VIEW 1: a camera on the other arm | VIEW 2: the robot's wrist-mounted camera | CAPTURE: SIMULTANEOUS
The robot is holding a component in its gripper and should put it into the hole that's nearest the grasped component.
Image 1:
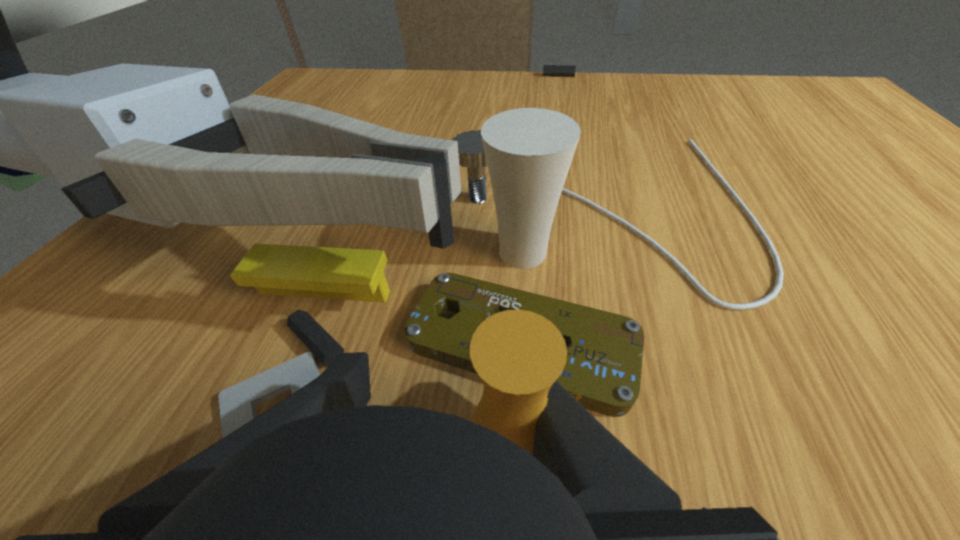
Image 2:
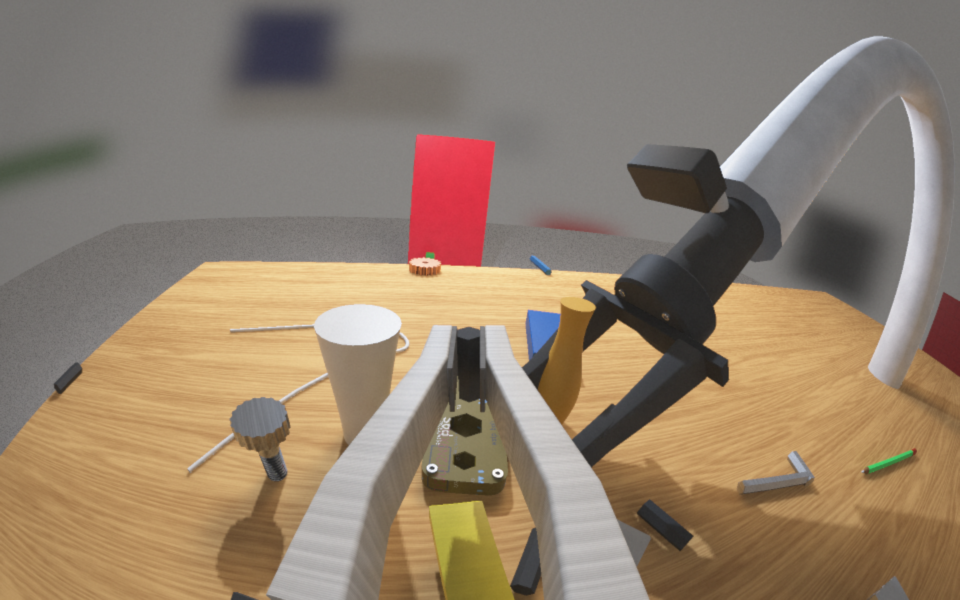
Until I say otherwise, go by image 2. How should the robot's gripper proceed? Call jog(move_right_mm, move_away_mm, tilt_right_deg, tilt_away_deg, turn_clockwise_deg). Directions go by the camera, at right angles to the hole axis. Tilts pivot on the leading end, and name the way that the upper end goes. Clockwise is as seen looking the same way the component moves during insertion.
jog(1.3, -1.9, 6, 3, 0)
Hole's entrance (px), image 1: [447, 307]
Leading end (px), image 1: [441, 240]
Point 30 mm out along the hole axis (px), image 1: [439, 263]
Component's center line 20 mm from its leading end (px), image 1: [435, 194]
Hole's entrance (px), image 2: [464, 460]
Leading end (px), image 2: [469, 394]
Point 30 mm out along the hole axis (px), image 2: [469, 418]
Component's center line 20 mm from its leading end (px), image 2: [468, 358]
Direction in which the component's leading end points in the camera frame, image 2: [0.00, 0.91, 0.42]
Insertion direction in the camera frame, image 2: [-0.11, 0.92, 0.38]
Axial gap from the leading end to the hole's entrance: 42 mm
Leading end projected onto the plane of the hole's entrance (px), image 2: [462, 457]
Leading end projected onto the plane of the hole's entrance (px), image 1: [452, 306]
